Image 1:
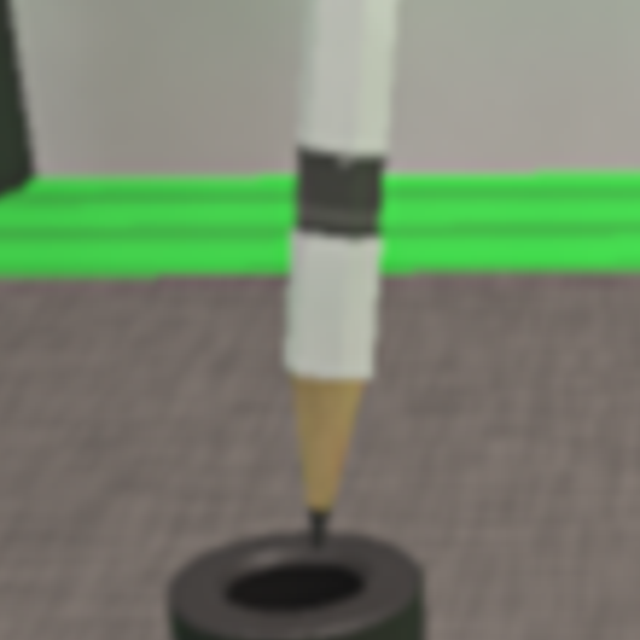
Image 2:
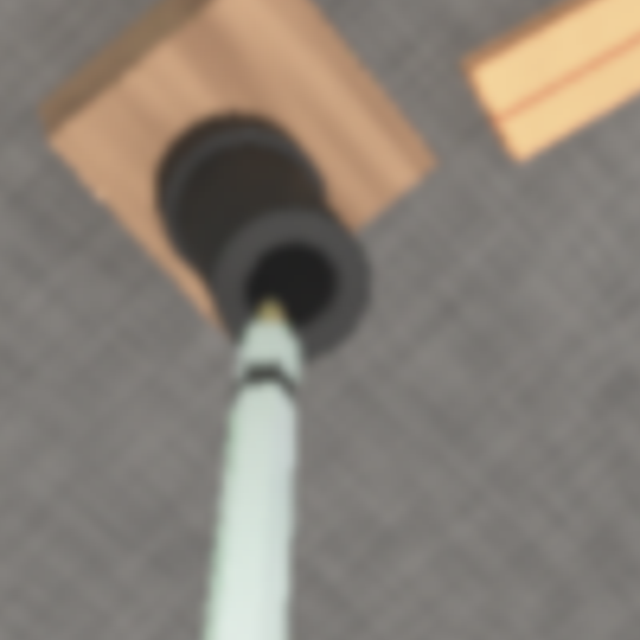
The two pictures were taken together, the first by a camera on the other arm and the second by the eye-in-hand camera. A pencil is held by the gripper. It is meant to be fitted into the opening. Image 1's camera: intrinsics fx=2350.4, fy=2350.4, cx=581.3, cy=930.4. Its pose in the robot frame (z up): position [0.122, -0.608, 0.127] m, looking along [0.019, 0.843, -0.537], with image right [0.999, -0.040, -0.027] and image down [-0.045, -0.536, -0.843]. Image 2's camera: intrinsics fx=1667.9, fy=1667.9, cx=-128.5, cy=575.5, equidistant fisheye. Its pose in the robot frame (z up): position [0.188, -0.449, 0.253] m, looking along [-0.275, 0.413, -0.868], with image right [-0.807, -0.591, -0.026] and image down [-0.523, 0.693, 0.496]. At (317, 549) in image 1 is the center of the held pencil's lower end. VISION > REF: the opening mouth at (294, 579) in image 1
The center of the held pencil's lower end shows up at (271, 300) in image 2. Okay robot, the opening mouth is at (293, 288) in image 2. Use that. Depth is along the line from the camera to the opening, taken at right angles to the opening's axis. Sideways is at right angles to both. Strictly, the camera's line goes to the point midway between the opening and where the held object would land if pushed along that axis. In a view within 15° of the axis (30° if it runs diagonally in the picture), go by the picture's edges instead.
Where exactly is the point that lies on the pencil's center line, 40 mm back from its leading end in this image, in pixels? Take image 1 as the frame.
(347, 62)
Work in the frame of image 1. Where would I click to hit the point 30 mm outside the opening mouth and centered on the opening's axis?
(259, 230)
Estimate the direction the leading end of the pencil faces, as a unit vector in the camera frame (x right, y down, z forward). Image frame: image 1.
[-0.10, 0.92, 0.38]
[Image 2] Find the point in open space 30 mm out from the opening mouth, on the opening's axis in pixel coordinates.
(344, 375)
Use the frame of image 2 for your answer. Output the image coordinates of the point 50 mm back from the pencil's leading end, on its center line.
(258, 479)
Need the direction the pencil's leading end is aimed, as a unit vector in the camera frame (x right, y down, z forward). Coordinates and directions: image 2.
[0.24, -0.53, 0.81]
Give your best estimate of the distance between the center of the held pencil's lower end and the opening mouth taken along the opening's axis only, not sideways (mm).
1.5 mm
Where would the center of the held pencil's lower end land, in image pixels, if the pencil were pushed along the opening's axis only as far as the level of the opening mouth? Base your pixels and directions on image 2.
(269, 296)
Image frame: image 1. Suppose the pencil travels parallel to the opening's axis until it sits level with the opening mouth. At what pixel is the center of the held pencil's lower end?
(318, 565)
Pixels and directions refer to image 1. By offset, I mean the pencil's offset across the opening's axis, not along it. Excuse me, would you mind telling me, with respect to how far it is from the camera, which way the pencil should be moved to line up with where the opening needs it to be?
Nearer the camera
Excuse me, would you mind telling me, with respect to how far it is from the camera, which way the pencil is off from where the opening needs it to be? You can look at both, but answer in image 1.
Too far from the camera
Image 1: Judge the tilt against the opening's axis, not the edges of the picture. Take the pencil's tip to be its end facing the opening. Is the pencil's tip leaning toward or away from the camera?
It's leaning toward the camera.
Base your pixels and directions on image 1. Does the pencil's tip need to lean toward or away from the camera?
It needs to lean away from the camera.
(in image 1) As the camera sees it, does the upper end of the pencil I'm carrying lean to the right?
Yes
